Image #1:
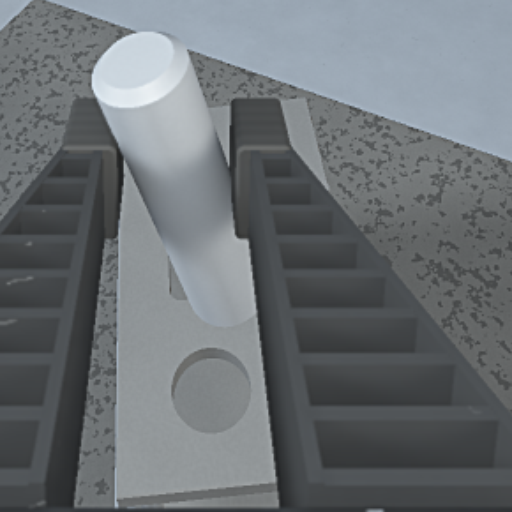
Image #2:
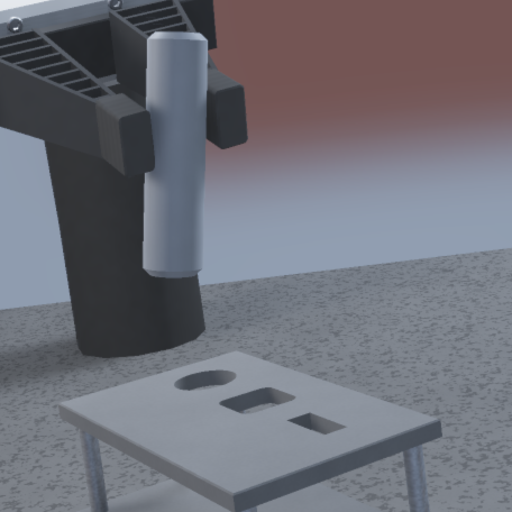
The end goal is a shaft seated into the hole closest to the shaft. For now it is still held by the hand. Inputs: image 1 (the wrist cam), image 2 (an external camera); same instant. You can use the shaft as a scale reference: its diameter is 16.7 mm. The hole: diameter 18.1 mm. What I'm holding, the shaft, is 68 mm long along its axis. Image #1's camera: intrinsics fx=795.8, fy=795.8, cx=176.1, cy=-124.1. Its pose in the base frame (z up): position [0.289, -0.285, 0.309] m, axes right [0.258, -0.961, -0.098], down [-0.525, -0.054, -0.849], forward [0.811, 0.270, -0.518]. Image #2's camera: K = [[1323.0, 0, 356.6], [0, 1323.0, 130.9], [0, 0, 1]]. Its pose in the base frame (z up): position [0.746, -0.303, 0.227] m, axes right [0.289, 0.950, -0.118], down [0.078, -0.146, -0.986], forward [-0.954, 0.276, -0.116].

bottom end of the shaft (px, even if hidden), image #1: [230, 291]
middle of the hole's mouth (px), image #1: [211, 388]
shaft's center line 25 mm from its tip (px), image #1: [200, 217]
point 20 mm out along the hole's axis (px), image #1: [204, 340]
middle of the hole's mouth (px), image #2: [205, 380]
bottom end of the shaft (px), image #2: [172, 274]
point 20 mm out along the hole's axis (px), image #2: [196, 312]
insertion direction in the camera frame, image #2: [0.12, 0.99, 0.12]
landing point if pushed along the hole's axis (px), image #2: [188, 387]
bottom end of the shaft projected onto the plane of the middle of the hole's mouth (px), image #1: [239, 374]
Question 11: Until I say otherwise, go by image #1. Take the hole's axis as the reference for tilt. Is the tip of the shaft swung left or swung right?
It's swung right.
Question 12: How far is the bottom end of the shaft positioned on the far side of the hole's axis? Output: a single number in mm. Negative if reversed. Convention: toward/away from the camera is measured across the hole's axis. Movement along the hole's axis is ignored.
2
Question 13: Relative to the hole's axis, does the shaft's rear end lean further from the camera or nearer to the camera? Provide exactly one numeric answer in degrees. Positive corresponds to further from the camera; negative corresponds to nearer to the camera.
1
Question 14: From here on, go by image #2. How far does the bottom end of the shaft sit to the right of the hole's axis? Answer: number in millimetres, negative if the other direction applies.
-5
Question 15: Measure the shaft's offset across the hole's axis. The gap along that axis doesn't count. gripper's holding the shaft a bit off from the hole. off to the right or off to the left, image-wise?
to the left
